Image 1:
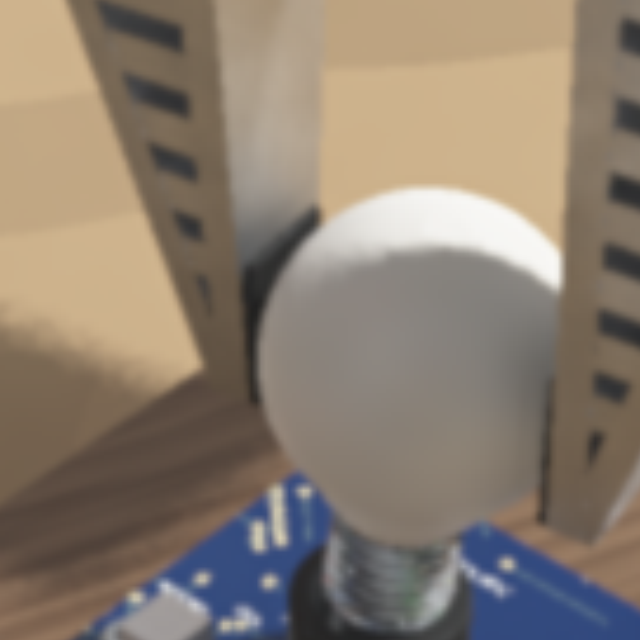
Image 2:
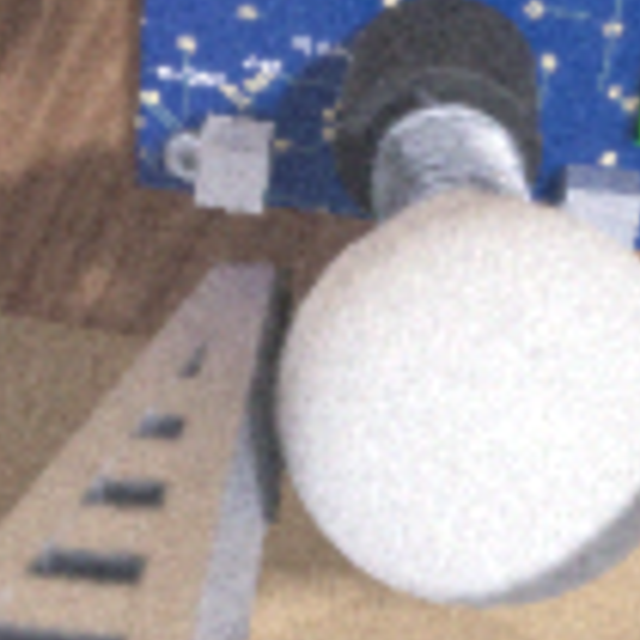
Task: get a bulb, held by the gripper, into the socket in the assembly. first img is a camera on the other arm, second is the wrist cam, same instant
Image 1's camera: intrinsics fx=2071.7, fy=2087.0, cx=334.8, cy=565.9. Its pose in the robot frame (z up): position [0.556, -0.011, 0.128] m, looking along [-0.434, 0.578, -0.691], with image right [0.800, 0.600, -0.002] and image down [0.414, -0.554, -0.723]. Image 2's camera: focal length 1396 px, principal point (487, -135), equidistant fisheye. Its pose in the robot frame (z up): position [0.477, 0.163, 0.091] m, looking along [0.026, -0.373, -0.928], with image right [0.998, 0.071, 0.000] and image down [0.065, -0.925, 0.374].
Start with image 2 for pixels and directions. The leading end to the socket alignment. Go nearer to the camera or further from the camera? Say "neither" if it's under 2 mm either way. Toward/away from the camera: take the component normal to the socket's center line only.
neither
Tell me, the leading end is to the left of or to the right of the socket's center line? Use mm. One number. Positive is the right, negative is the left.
0.7
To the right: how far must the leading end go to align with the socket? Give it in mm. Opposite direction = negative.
-0.7
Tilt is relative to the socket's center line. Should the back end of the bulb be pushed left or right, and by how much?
Left, 7°
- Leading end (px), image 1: (387, 586)
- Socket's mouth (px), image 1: (380, 591)
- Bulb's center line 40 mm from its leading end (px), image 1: (446, 241)
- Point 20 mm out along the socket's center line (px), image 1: (383, 420)
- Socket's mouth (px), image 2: (437, 158)
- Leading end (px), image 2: (445, 163)
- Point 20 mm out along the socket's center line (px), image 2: (428, 317)
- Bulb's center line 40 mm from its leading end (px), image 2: (513, 546)
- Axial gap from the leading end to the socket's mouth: 0.8 mm
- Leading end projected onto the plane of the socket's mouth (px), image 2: (445, 157)
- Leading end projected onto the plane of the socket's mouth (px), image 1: (387, 593)
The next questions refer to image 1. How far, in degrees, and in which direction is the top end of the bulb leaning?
6° to the right
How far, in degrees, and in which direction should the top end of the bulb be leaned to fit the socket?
6° to the left
